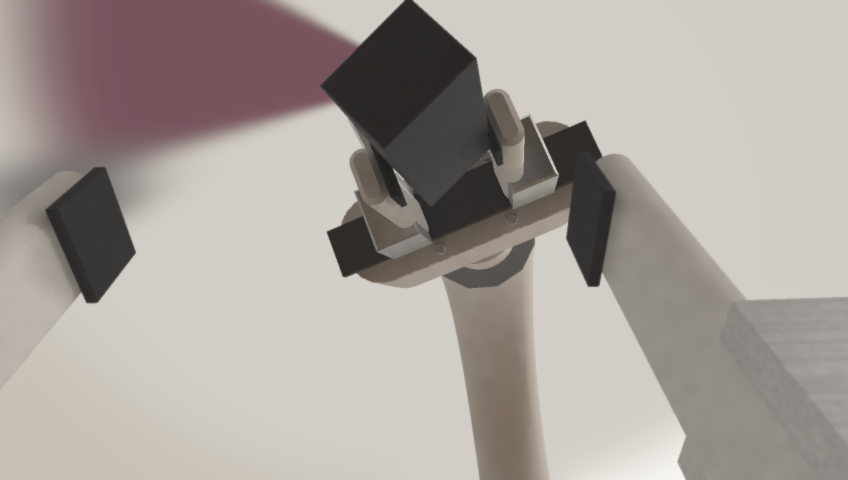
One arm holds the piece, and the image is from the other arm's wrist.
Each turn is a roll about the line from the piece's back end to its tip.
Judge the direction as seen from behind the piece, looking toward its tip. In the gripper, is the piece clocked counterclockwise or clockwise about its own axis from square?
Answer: Clockwise

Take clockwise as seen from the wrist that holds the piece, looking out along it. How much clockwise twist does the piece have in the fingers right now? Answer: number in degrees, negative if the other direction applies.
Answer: 22

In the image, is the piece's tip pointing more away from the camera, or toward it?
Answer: Toward
